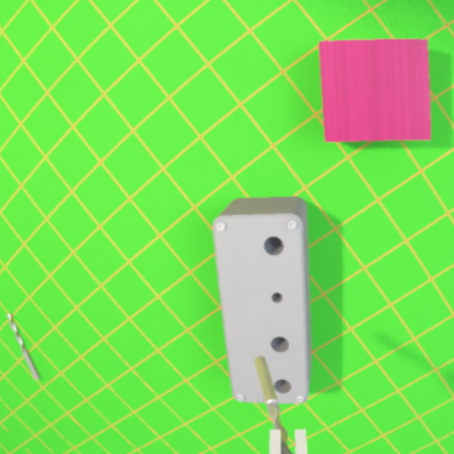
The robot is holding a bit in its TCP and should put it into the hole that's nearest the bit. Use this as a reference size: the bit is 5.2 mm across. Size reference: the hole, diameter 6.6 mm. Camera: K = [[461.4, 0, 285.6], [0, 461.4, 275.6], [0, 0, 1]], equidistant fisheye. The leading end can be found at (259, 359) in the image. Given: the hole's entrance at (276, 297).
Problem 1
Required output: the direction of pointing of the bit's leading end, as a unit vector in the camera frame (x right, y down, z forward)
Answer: [-0.22, -0.46, 0.86]
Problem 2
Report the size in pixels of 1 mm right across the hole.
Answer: 1.7
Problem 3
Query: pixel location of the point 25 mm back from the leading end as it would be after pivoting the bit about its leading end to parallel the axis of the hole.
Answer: (250, 393)
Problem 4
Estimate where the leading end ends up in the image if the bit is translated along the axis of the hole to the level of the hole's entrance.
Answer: (276, 296)
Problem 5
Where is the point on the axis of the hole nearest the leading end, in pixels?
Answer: (259, 361)
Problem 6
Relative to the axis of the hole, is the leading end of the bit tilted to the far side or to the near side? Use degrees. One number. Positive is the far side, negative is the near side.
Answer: -1
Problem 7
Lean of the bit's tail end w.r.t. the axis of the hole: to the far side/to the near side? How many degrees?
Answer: Far side, 1°
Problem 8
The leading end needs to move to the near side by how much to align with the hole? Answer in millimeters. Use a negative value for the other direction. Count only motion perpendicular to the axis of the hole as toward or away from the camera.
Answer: -1
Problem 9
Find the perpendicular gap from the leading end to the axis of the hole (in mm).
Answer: 1 mm
